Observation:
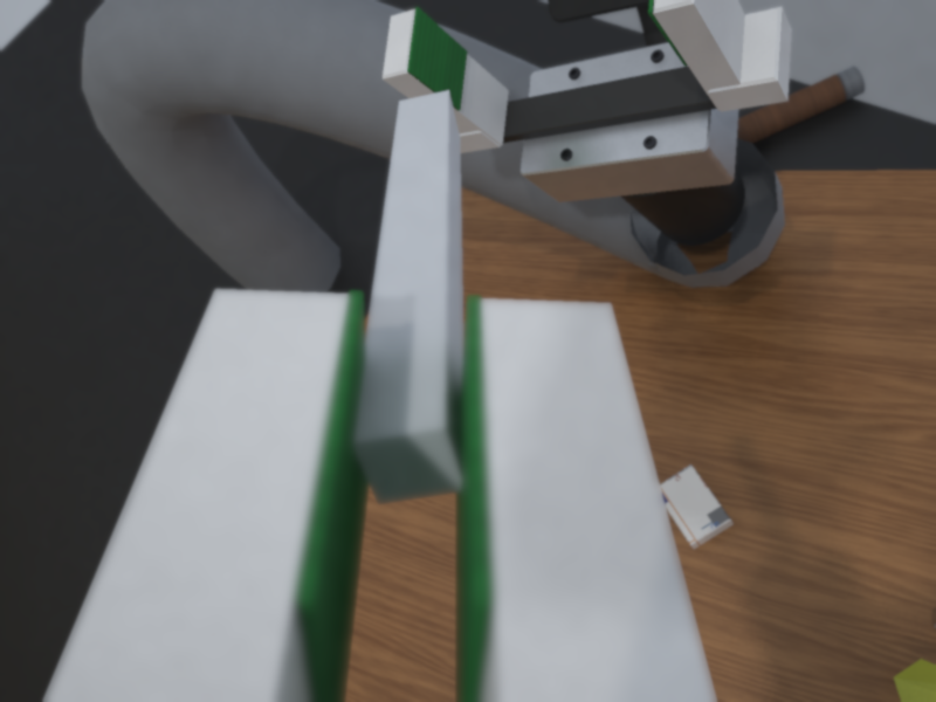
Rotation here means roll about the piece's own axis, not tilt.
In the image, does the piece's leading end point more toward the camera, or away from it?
Away

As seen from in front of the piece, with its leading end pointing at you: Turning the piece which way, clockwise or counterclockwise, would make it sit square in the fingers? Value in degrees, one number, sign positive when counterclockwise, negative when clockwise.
15

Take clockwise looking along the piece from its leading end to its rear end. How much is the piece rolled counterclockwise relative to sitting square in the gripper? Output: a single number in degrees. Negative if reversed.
-15

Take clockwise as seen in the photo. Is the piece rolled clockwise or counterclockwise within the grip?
Counterclockwise

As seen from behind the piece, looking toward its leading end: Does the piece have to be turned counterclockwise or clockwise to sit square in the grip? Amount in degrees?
Clockwise, 15°
